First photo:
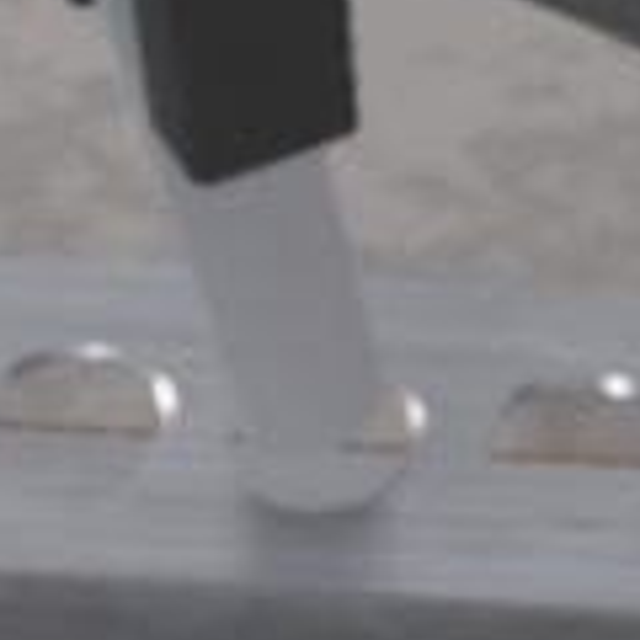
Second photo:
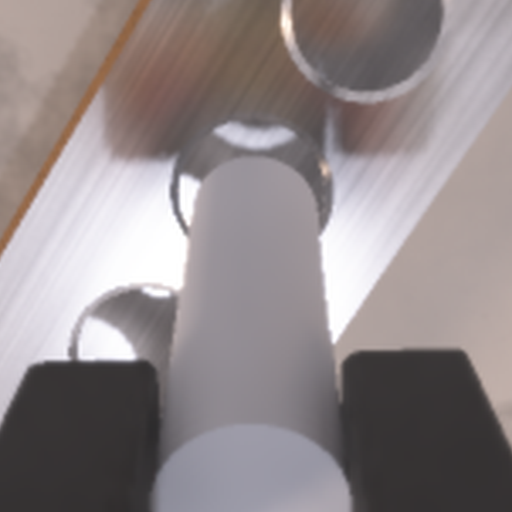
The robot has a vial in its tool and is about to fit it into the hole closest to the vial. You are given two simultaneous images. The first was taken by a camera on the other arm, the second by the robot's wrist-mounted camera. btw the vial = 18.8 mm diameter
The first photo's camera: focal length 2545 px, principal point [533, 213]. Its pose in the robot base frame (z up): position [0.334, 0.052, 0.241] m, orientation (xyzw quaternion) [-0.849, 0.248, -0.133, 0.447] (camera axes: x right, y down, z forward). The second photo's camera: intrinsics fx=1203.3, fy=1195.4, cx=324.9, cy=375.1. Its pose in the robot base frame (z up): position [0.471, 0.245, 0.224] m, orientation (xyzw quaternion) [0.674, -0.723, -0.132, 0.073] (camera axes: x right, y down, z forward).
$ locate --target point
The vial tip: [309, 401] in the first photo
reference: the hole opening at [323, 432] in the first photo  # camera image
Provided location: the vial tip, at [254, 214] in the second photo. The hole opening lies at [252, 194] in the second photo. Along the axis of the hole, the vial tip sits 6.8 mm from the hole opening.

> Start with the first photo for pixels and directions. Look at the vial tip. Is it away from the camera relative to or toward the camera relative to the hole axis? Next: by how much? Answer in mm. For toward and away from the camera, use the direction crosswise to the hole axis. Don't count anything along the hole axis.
Toward, 0.8 mm
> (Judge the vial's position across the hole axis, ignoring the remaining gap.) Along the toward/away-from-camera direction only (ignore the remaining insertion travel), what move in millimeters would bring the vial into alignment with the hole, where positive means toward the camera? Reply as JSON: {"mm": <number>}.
{"mm": -0.8}
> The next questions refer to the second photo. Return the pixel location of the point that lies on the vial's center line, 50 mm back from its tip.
[252, 374]
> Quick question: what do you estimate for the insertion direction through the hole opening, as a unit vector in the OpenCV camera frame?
[-0.05, -0.37, 0.93]
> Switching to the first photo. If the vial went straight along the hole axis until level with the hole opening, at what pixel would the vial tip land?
[313, 439]
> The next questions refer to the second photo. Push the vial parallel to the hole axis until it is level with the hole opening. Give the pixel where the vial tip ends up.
[254, 203]
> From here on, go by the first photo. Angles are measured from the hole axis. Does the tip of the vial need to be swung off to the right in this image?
No.
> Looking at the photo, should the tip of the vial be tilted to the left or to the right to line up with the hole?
To the left.
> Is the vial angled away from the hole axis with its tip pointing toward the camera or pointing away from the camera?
Away
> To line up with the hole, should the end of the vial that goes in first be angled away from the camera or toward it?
toward
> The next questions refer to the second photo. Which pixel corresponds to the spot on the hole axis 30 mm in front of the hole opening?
[251, 246]
